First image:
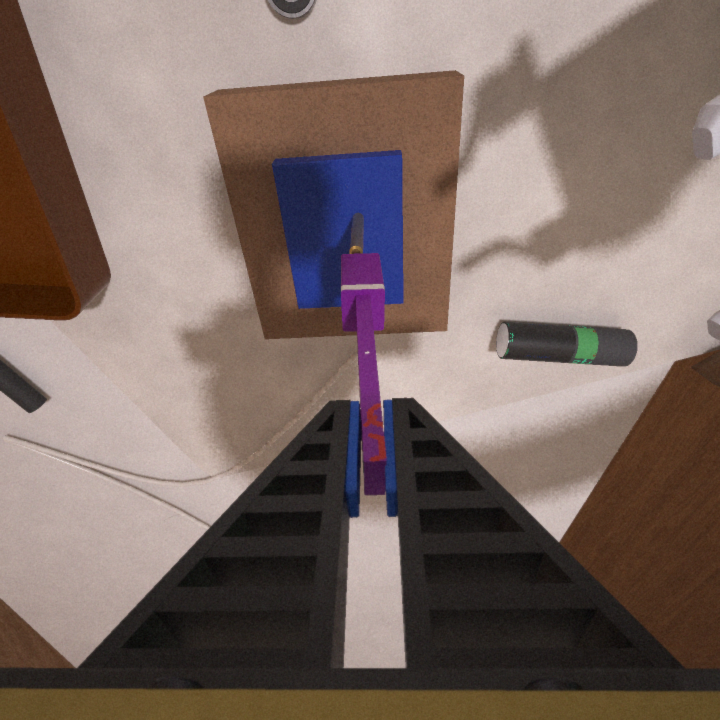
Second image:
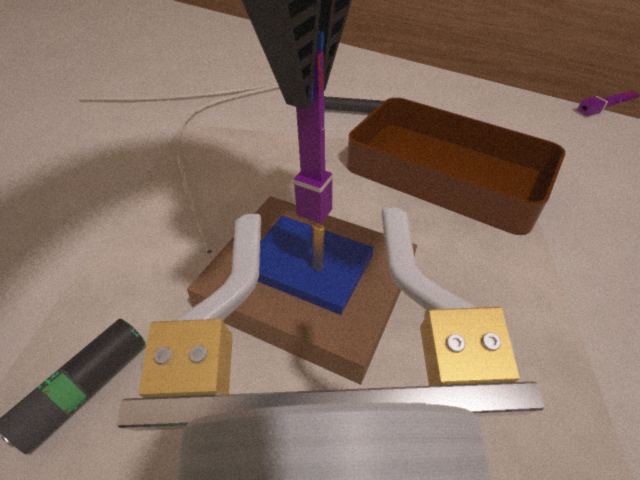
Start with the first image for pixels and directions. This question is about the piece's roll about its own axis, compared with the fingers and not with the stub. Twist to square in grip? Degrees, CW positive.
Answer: -3°
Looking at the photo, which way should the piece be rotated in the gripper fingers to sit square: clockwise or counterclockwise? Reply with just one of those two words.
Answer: counterclockwise
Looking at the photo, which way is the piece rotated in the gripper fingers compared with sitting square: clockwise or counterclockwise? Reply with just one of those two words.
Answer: clockwise
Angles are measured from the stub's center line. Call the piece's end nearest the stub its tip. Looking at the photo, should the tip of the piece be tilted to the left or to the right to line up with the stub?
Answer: To the right.
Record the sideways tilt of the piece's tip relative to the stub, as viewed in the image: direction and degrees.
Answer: Left, 3°
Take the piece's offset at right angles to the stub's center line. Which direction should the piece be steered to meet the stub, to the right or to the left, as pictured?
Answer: It should be steered to the left.
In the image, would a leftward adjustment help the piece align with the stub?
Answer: Yes
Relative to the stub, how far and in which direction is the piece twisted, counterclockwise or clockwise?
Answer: It's twisted 3° clockwise.
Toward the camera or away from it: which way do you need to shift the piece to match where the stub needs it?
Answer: Toward
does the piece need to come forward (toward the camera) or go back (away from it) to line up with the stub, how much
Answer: forward, 1.4 mm
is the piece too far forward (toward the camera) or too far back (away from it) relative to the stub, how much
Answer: too far back, 1.4 mm
